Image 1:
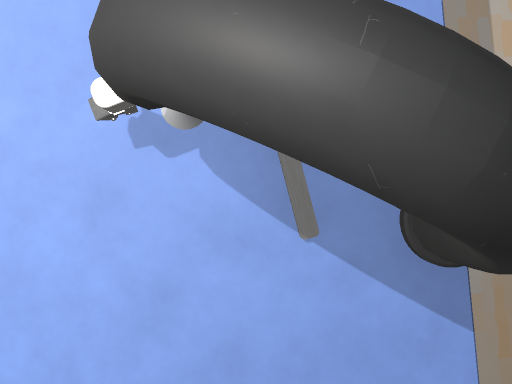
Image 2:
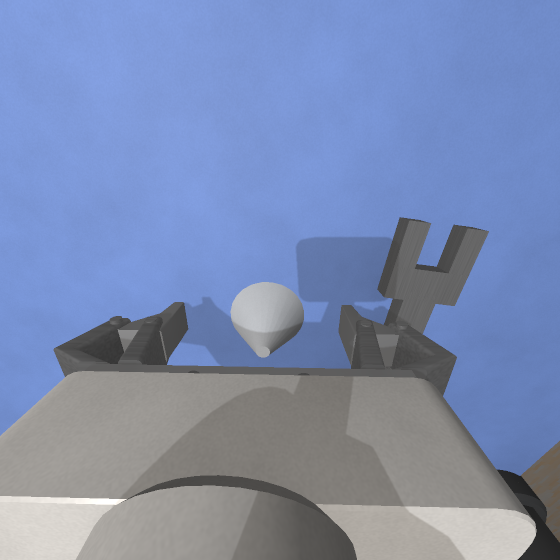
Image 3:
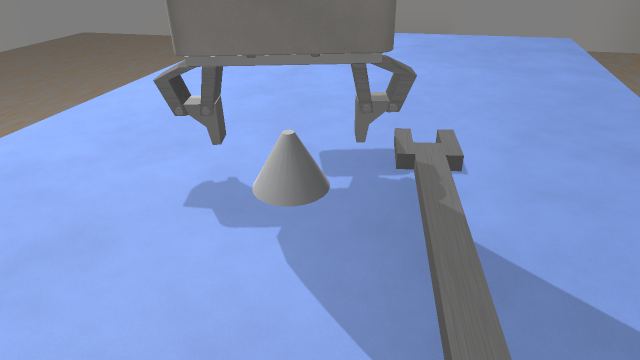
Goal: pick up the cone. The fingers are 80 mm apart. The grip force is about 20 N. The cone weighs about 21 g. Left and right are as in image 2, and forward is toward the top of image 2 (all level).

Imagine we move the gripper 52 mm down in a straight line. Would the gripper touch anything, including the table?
Yes.
